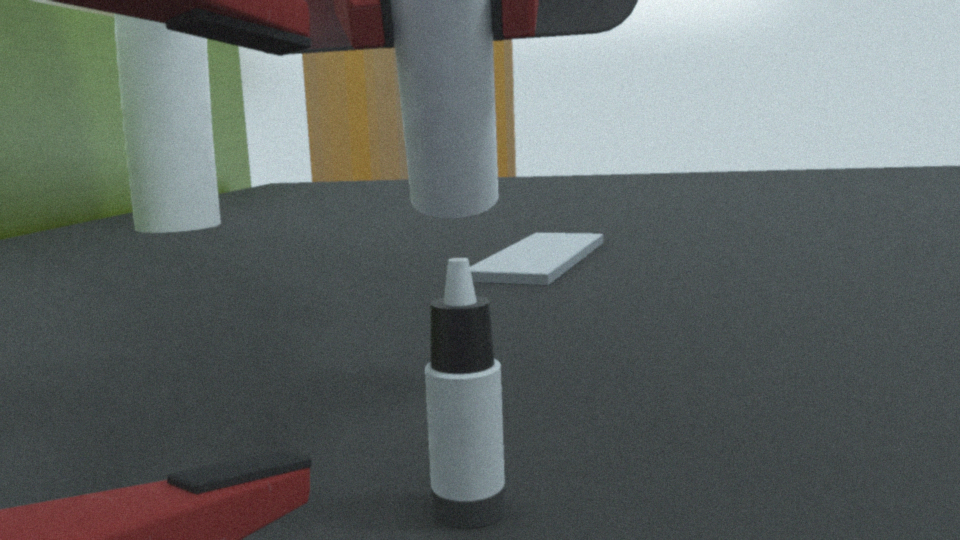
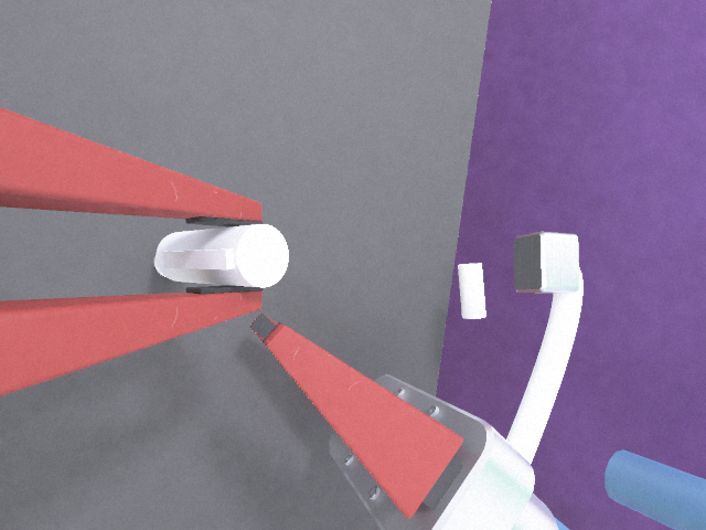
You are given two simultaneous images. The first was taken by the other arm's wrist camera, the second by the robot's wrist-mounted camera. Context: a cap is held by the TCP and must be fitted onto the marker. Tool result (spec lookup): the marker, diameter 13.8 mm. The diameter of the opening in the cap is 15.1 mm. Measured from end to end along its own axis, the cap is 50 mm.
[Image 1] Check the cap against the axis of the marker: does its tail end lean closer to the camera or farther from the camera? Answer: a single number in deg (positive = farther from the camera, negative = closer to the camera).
-21

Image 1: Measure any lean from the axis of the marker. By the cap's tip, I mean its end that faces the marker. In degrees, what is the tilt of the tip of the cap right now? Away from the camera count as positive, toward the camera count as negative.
+21°

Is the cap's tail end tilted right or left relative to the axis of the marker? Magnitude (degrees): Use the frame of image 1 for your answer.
Left, 1°

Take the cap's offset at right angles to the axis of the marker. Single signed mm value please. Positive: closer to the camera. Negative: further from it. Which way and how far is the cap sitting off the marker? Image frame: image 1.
-2

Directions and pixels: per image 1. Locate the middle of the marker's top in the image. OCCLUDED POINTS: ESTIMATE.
(458, 259)

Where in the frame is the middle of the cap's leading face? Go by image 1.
(454, 198)

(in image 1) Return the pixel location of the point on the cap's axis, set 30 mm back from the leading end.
(444, 55)

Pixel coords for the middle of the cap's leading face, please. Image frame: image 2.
(180, 256)

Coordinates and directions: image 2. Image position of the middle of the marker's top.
(182, 257)

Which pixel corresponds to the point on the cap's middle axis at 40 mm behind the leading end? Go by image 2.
(244, 256)

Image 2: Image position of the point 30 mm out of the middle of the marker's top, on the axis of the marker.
(191, 254)

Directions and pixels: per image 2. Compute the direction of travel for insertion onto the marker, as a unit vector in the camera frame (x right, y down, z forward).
[-0.47, 0.02, 0.88]

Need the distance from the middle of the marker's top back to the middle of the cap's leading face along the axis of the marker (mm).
12 mm

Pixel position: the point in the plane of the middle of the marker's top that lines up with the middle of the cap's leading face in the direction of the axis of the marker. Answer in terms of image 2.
(177, 258)

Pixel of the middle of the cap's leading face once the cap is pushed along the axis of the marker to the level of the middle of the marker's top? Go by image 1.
(457, 258)

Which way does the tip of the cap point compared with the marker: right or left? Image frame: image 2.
Left

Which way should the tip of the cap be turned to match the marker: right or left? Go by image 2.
Right
